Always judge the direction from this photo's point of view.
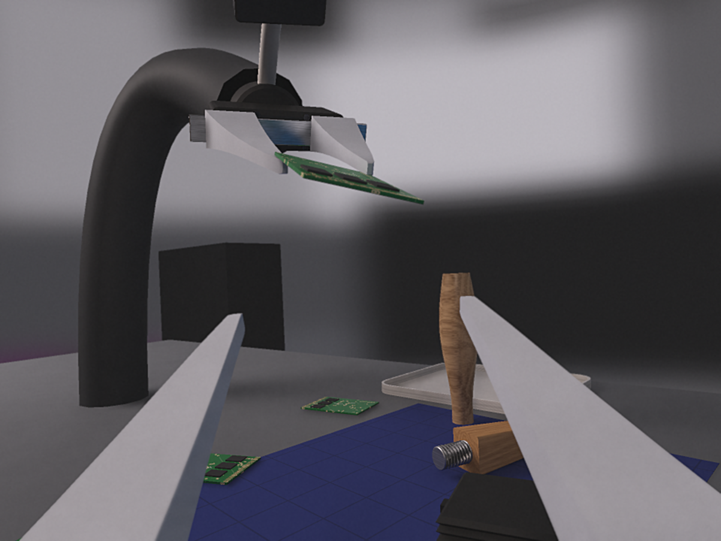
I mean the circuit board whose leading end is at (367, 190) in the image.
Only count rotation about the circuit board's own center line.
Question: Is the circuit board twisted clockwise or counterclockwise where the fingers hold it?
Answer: Clockwise
